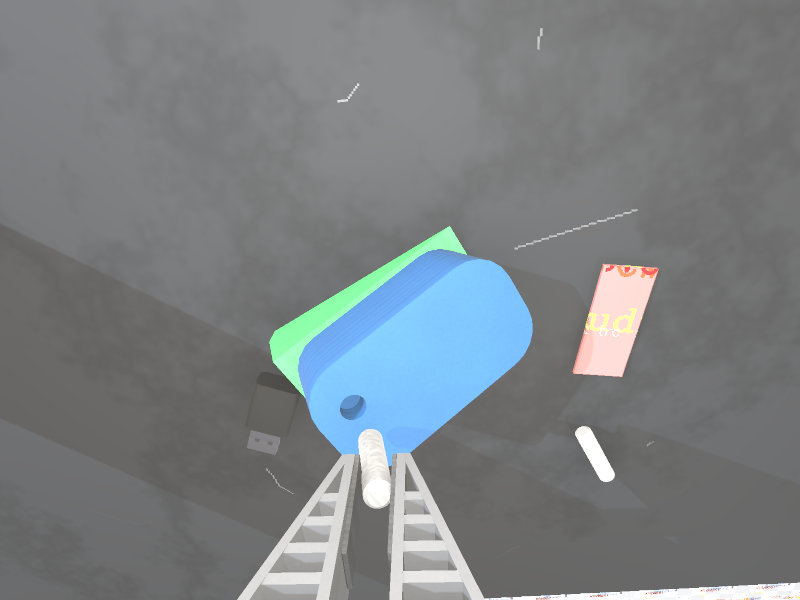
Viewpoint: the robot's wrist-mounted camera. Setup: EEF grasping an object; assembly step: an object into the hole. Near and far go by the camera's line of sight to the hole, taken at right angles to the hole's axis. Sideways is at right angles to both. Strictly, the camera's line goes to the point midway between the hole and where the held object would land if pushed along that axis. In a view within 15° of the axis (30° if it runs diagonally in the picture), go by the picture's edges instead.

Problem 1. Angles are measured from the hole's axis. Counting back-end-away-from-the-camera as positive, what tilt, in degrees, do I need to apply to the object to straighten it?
10 degrees
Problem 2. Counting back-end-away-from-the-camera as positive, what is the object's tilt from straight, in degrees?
-10 degrees
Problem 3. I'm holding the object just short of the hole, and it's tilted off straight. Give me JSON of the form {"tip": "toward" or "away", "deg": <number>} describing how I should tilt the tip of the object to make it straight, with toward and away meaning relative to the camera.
{"tip": "toward", "deg": 10}
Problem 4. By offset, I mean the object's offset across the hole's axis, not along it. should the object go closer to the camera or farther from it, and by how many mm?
closer to the camera, 8.8 mm
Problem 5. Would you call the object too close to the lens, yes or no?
No
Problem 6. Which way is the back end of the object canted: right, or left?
It's canted left.
